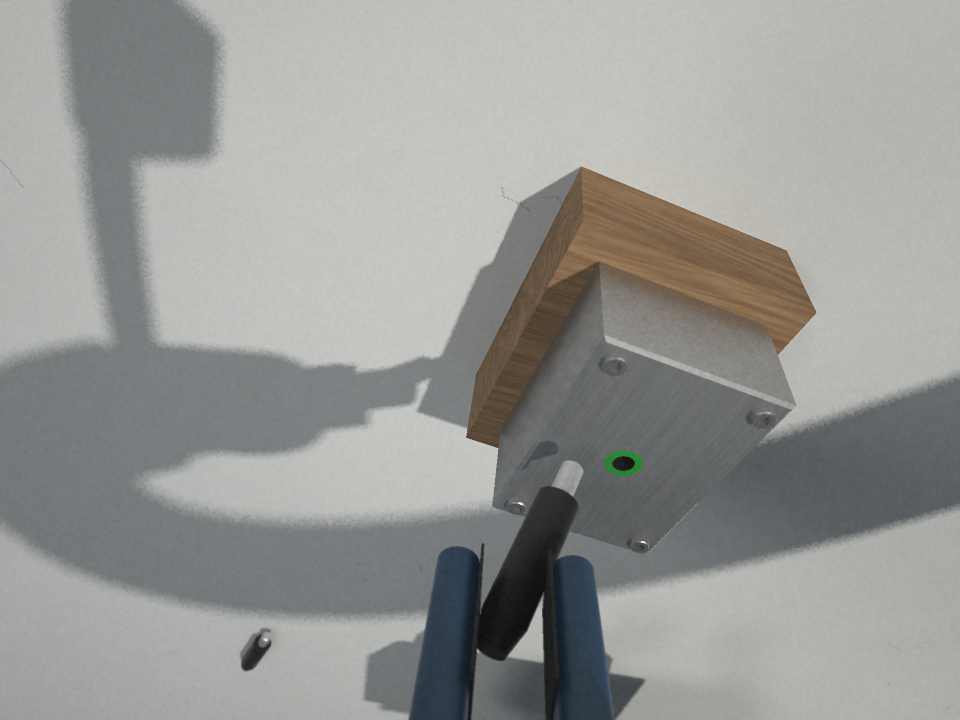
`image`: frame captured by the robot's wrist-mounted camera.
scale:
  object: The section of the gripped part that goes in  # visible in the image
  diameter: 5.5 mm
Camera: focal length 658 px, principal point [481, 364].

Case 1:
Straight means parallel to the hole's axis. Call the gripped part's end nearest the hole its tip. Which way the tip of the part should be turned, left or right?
It should be turned to the left.
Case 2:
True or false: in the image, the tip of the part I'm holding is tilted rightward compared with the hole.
True
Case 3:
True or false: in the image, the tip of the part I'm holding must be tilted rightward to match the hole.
False
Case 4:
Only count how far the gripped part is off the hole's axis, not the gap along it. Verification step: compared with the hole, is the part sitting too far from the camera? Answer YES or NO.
NO
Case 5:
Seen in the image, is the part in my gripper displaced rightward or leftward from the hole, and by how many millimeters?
Leftward, 12.3 mm
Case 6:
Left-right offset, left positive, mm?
12.3 mm
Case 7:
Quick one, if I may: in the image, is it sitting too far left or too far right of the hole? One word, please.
left
